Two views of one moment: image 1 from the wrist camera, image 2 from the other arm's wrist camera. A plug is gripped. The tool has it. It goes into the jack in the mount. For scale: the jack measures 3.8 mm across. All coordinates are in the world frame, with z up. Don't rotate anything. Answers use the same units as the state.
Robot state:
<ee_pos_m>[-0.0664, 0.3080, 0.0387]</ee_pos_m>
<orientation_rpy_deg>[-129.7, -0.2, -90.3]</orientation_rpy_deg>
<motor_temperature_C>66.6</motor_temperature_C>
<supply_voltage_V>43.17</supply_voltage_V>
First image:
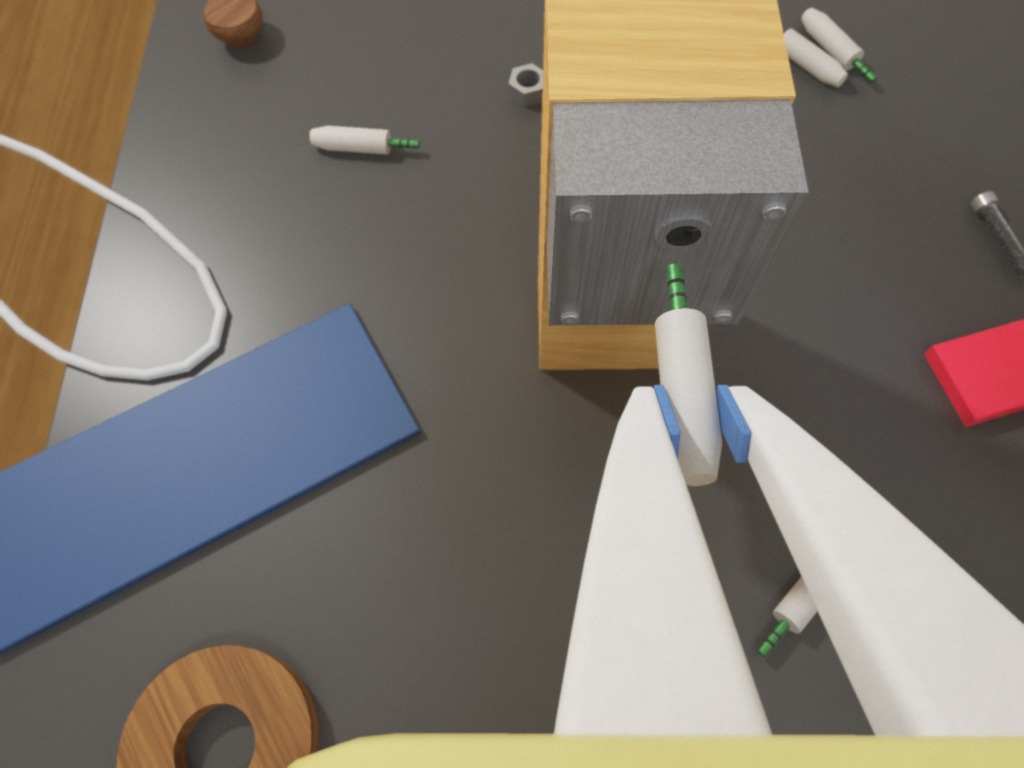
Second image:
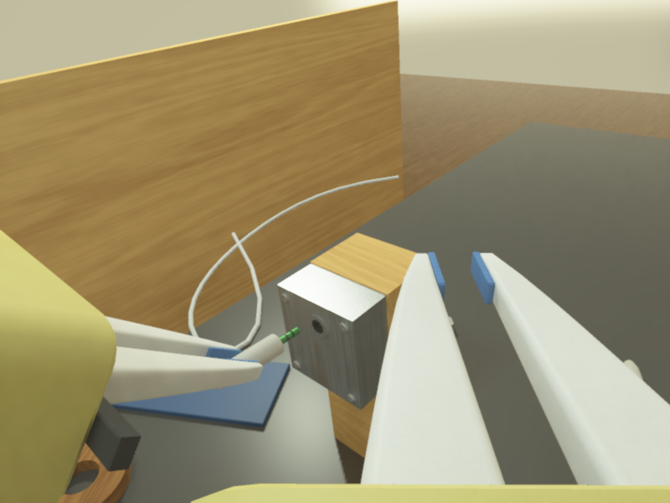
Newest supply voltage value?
43.17 V

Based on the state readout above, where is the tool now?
[-0.0664, 0.3080, 0.0387]
